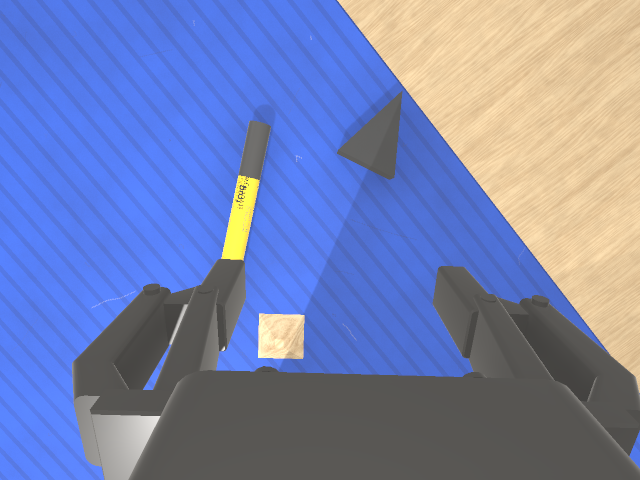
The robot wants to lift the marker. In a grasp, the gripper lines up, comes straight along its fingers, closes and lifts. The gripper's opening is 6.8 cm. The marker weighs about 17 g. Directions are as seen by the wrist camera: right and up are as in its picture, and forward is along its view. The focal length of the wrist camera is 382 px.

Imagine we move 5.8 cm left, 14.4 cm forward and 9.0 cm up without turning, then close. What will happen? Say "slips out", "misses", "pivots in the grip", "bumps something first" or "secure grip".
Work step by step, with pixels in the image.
Open fingertips: (205, 137) and (297, 141)
Their height above the table: 0.7 cm
Way in: clear.
The fingers overlap it by 1.1 cm from their tips.
Width at the pads: 1.7 cm
Once gripped, the pads press on it head-on.
Weight: about 17 g
Center of mass: (241, 217)
The pads can hold that.
Answer: secure grip
